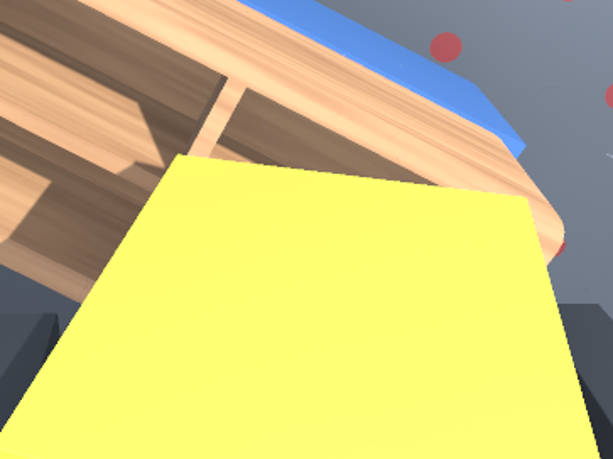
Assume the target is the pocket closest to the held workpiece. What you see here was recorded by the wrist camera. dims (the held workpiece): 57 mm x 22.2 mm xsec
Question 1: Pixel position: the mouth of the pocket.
(354, 211)
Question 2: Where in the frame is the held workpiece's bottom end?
(337, 228)
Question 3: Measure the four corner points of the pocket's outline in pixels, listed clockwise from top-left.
(246, 86), (528, 230), (454, 326), (188, 192)
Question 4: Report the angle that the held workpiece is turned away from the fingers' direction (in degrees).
16.7
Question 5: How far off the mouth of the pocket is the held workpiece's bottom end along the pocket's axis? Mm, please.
12.6 mm
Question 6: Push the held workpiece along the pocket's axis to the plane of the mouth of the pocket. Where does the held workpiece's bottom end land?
(333, 192)
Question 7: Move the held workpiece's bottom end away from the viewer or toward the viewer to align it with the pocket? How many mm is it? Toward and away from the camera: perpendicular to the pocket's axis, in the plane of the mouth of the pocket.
4.5 mm away
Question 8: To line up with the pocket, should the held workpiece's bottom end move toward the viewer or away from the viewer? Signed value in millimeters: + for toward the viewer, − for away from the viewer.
-4.5
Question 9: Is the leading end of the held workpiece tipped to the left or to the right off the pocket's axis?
right
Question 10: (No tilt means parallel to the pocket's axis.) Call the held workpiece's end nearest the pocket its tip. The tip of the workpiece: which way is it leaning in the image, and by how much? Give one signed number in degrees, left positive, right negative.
-10.1°
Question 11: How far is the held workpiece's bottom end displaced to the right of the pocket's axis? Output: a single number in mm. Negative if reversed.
-3.6
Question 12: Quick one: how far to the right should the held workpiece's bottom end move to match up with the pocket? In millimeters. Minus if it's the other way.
+3.6
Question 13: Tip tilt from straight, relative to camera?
5.2° toward the camera.
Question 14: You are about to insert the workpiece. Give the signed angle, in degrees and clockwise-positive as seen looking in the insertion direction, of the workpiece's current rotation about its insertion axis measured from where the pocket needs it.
-26.9°
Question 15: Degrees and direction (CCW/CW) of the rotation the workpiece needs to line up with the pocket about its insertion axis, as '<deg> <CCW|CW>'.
26.9 CW
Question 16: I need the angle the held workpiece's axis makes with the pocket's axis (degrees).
11.3
